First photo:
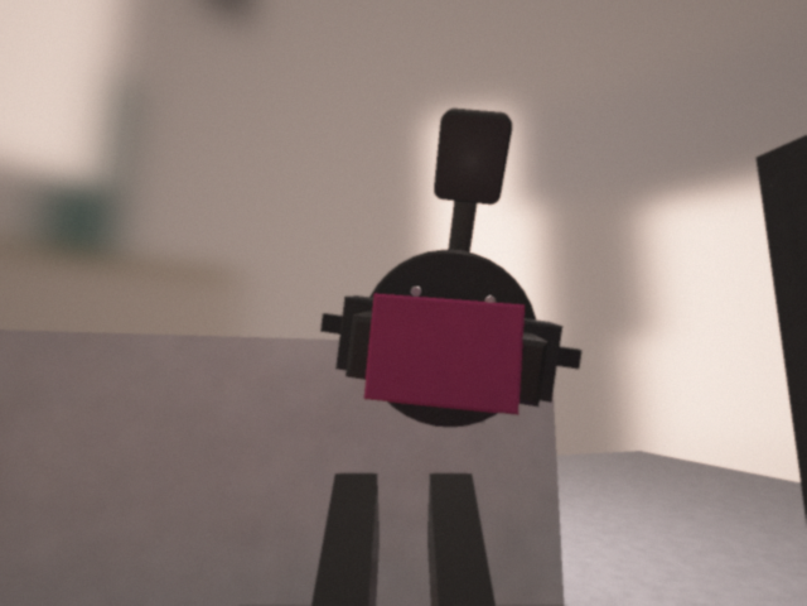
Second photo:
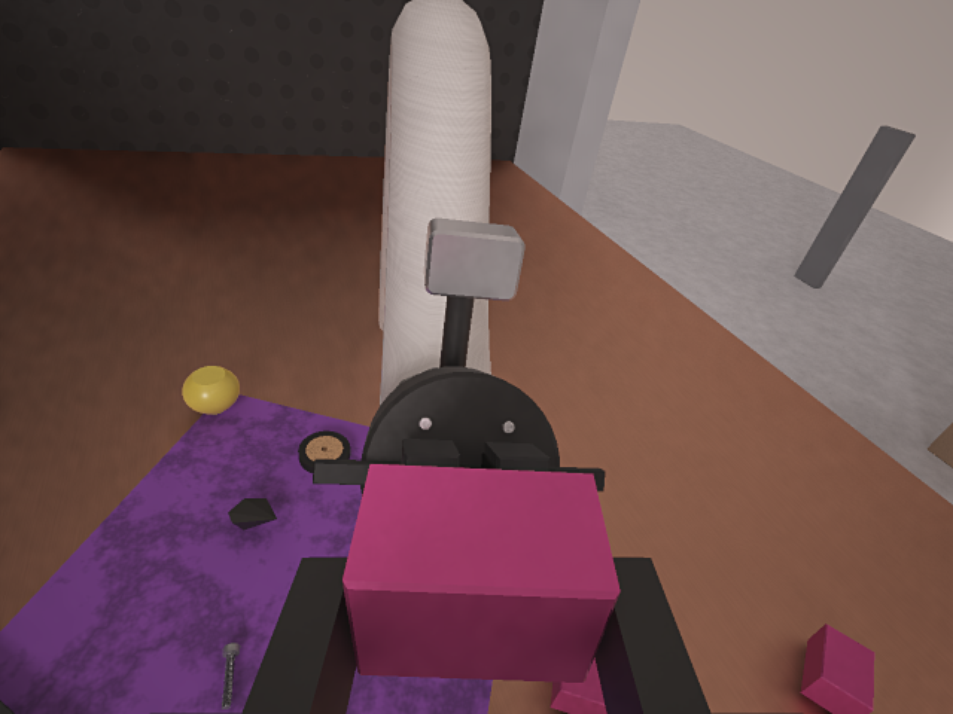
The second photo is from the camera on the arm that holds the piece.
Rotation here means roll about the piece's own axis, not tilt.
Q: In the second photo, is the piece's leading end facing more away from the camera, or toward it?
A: away
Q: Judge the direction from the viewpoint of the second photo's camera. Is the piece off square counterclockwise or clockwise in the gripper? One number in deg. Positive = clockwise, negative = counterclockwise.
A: 3
